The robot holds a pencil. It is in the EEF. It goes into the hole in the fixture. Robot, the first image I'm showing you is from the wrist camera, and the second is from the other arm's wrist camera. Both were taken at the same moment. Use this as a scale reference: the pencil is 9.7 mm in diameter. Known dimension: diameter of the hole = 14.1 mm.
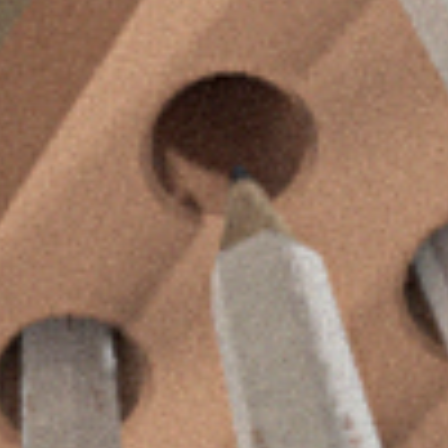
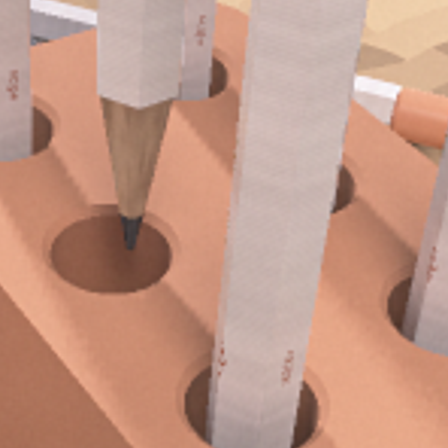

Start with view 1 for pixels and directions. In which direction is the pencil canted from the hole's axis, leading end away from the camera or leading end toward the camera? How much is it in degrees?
0°
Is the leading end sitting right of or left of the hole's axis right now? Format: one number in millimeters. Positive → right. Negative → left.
0.3
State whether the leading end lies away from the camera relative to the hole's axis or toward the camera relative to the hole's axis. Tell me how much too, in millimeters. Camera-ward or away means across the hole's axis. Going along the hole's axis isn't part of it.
2.1 mm away
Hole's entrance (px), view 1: (228, 149)
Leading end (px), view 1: (237, 170)
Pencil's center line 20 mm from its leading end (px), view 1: (262, 268)
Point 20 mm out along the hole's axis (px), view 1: (253, 246)
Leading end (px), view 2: (130, 247)
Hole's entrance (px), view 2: (111, 247)
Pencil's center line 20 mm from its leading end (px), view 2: (136, 103)
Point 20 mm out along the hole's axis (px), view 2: (116, 102)
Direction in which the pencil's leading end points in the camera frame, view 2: [-0.08, 0.76, 0.65]
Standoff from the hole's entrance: 0.1 mm
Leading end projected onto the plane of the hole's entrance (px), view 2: (130, 248)
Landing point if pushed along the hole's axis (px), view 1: (237, 169)
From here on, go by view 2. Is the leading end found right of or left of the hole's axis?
Right
